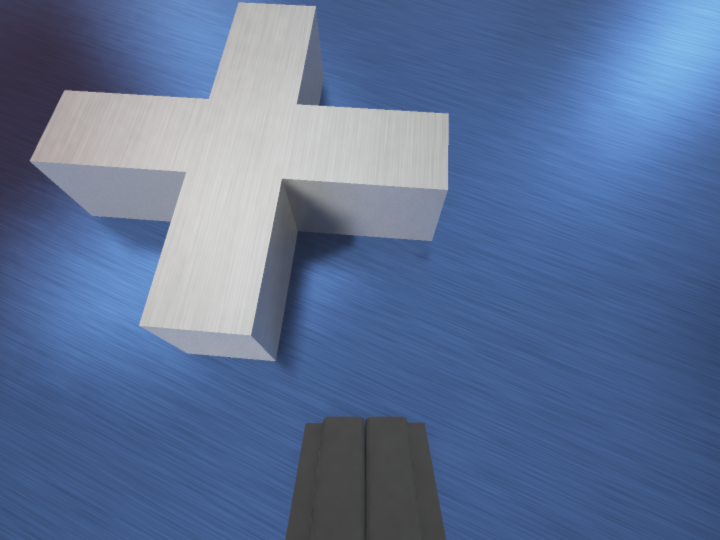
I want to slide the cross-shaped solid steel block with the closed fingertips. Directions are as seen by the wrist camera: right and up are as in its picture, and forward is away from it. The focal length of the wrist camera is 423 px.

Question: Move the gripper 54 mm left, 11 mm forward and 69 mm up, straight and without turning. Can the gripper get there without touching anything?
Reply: No.
